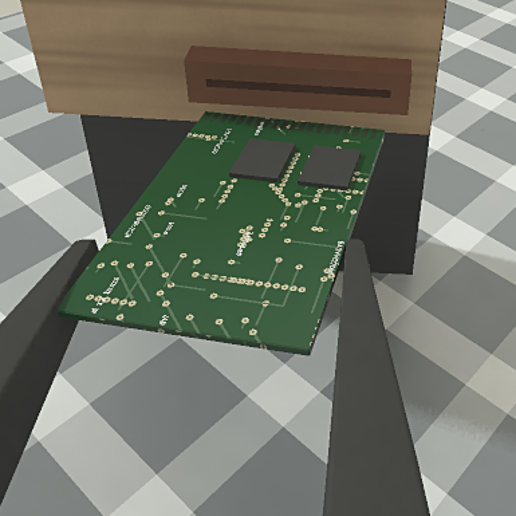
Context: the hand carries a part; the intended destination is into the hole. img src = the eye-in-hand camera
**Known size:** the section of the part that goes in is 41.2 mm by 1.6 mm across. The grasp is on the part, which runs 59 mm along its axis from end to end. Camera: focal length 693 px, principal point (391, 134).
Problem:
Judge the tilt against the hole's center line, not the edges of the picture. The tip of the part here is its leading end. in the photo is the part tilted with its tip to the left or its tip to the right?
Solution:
right
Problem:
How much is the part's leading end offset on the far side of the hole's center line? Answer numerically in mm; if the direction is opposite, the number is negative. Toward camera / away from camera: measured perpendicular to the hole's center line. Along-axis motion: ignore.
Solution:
4.5
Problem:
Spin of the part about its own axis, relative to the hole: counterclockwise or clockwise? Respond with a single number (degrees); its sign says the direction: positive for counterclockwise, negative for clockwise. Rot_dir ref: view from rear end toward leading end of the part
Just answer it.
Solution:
4
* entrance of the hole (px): (298, 88)
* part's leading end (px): (293, 122)
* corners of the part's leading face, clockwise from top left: (206, 110), (384, 129), (384, 135), (207, 116)
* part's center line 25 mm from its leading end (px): (255, 192)
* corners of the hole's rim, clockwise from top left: (205, 79), (390, 90), (390, 98), (206, 86)
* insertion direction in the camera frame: [0.00, -0.57, 0.82]
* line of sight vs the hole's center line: 32°
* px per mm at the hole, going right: 4.5
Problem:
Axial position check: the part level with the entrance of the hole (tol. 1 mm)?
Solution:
no
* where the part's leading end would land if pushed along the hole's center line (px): (297, 105)
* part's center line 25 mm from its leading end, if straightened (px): (278, 195)
